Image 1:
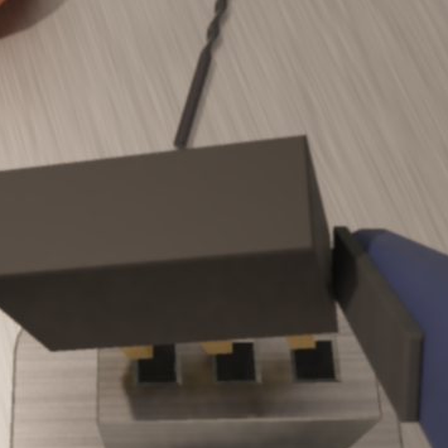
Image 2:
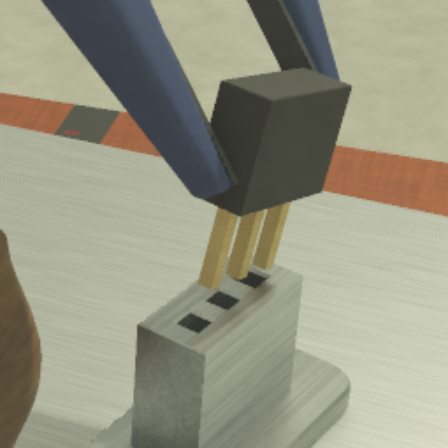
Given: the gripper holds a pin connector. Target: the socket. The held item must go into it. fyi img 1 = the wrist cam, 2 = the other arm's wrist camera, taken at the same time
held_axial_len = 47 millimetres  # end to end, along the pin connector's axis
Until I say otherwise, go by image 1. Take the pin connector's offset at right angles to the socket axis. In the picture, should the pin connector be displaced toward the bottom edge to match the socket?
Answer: Yes
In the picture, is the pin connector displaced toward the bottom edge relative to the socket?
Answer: No
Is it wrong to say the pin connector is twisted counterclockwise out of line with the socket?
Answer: Yes
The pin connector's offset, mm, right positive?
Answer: -2.7 mm
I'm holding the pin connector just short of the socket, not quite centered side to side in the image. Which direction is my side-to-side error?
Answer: Leftward.
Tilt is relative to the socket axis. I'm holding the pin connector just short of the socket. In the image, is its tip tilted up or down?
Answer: Down
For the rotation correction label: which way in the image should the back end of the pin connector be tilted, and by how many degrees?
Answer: Right, 14°
